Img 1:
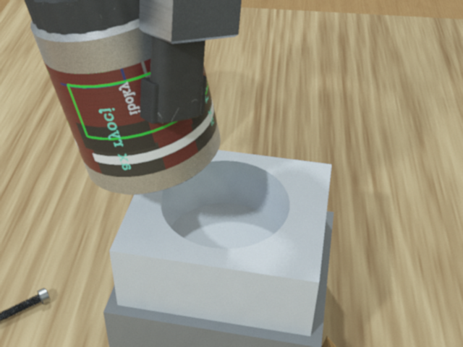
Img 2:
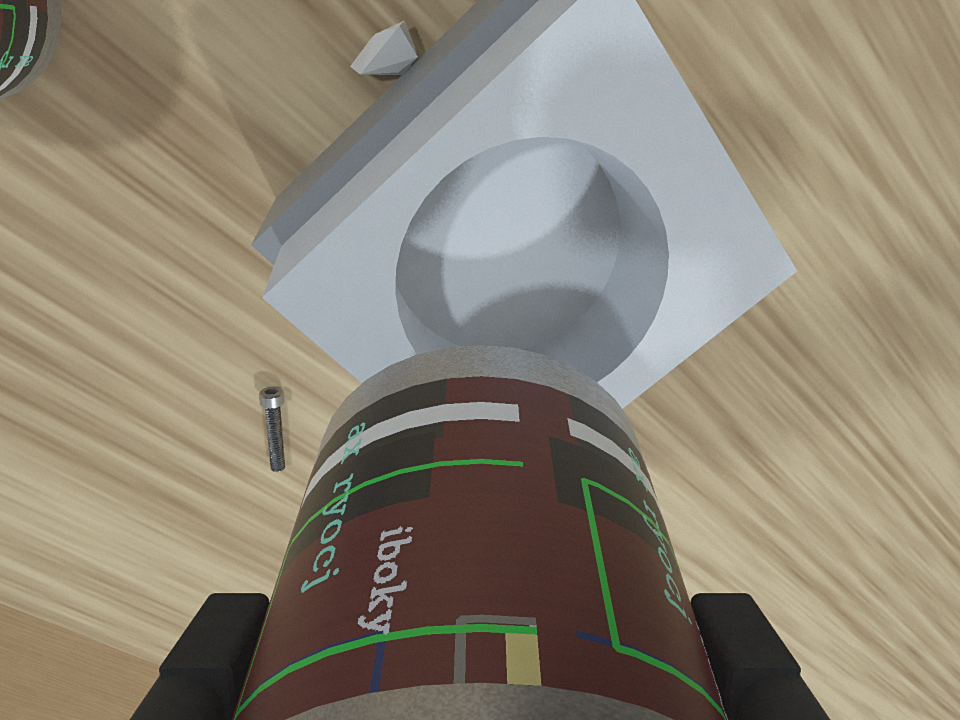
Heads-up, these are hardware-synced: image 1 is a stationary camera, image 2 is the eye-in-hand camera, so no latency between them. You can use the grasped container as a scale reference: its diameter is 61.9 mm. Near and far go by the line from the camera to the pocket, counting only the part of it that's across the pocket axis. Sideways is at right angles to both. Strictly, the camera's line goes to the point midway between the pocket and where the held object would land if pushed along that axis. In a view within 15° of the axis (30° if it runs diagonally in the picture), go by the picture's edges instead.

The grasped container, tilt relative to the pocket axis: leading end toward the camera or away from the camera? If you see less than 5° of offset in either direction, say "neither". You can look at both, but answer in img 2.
neither
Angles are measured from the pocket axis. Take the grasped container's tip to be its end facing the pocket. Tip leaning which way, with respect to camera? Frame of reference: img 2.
Toward the camera.
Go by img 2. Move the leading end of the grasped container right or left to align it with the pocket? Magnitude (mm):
27 mm right
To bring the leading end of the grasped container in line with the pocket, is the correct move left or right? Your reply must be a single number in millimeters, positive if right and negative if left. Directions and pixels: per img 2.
27
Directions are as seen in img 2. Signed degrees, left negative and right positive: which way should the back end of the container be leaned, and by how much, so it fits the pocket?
+12°
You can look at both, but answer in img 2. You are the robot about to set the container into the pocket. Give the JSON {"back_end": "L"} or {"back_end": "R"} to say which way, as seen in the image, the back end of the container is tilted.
{"back_end": "L"}
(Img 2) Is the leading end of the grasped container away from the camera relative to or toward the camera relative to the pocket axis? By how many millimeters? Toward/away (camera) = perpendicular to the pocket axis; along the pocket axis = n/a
18 mm away
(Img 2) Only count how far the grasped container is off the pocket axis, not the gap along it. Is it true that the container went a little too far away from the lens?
Yes
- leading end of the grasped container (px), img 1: (154, 153)
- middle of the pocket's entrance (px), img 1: (225, 201)
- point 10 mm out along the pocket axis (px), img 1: (225, 186)
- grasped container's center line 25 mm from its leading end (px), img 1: (140, 107)
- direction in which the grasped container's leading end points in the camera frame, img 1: [0.18, 0.78, 0.59]
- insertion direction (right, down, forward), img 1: [-0.02, 0.76, 0.65]
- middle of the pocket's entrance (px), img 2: (536, 284)
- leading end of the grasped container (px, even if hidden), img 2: (479, 473)
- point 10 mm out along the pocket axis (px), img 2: (547, 300)
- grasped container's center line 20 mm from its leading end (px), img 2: (479, 555)
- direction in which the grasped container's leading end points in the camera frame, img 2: [0.00, -0.55, 0.84]
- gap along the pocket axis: 32 mm
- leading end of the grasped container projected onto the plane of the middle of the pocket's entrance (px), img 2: (457, 394)
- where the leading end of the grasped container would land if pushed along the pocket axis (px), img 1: (158, 204)
